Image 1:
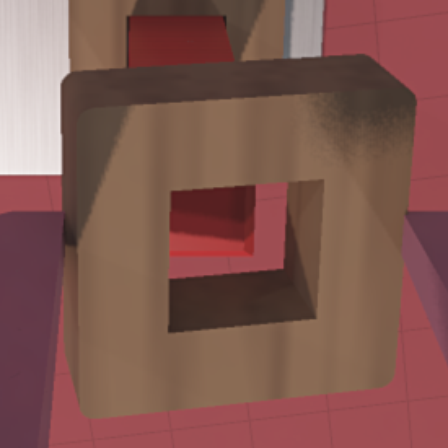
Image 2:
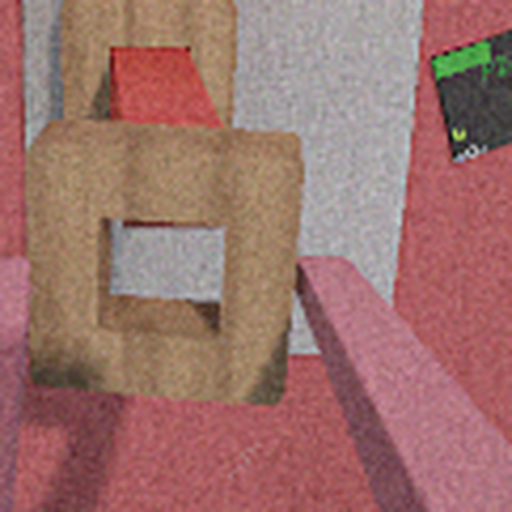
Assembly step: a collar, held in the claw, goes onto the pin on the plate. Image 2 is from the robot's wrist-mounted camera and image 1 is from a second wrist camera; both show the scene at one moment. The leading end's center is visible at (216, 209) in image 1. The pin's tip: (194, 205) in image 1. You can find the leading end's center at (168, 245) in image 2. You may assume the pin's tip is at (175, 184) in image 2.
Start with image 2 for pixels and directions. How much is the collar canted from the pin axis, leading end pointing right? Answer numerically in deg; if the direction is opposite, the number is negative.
+10

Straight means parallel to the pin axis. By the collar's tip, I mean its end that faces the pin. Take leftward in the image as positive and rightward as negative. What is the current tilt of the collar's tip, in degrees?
-10°

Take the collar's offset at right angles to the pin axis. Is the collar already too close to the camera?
No

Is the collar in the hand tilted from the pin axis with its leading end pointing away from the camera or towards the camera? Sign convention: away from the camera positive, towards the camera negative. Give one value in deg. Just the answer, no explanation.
+3

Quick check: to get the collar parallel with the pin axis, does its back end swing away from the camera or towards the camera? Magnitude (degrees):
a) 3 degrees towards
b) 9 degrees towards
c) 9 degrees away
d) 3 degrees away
d
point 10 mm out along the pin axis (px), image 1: (199, 243)
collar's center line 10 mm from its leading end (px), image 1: (243, 252)
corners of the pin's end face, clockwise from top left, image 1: (143, 157), (246, 157), (243, 251), (143, 251)
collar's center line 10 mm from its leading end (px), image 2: (160, 277)
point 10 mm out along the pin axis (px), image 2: (182, 211)
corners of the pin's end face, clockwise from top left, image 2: (134, 145), (218, 145), (214, 223), (132, 223)
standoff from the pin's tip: 10.9 mm
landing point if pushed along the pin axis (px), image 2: (162, 214)
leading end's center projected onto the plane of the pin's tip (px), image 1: (210, 169)
